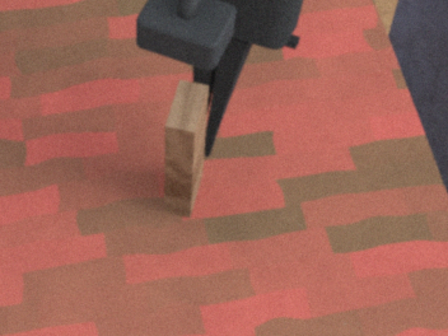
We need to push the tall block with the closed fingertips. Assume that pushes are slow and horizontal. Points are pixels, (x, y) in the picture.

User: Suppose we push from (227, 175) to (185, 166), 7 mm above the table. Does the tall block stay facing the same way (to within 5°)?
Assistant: No.
